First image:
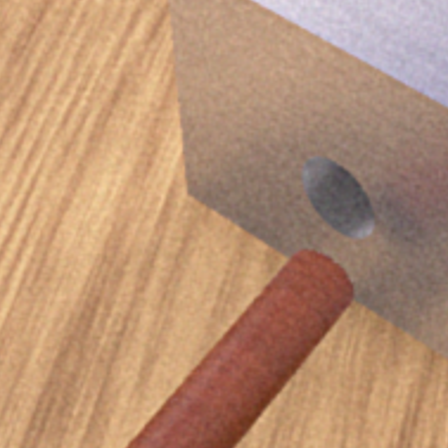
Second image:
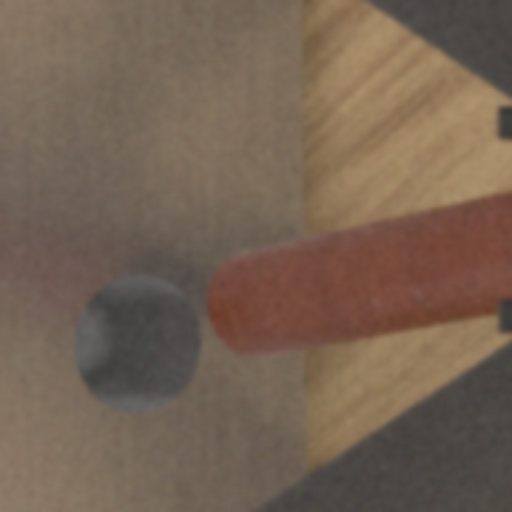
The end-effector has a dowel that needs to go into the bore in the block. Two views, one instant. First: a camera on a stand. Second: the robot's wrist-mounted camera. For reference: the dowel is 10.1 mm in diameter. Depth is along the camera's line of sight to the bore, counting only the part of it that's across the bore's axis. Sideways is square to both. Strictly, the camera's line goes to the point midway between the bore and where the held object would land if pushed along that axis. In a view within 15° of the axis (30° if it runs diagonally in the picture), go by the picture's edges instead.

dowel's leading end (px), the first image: (323, 277)
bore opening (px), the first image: (337, 197)
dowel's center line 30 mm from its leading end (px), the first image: (188, 439)
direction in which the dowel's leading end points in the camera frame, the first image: [0.47, -0.51, 0.72]
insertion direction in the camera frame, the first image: [0.60, -0.45, 0.66]
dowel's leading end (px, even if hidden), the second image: (251, 305)
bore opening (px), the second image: (139, 344)
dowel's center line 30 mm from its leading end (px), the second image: (465, 261)
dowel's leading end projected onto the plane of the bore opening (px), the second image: (205, 303)
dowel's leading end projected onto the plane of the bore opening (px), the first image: (358, 246)
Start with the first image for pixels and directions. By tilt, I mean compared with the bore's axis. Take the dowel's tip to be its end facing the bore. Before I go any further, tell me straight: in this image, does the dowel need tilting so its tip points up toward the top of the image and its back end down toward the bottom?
No
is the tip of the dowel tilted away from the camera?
yes
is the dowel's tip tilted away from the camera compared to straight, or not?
yes
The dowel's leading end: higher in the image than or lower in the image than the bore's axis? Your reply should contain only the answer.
lower
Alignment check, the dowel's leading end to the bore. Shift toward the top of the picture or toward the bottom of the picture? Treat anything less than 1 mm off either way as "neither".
up
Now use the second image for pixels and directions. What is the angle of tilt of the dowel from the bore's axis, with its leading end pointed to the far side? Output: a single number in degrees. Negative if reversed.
+1
